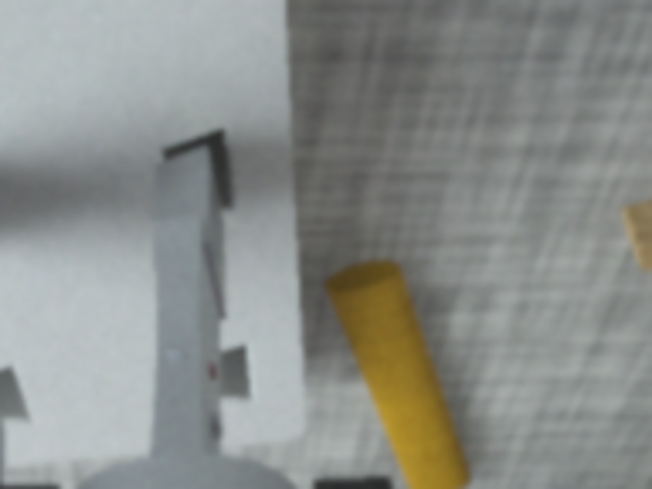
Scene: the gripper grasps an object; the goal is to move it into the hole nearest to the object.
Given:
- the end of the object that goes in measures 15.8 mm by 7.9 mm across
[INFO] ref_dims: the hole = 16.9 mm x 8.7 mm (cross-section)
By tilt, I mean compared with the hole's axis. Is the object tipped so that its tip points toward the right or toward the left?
Its tip points toward the right.

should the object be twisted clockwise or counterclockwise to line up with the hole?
clockwise

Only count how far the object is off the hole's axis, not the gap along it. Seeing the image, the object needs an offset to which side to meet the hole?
The right

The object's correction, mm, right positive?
1.7 mm
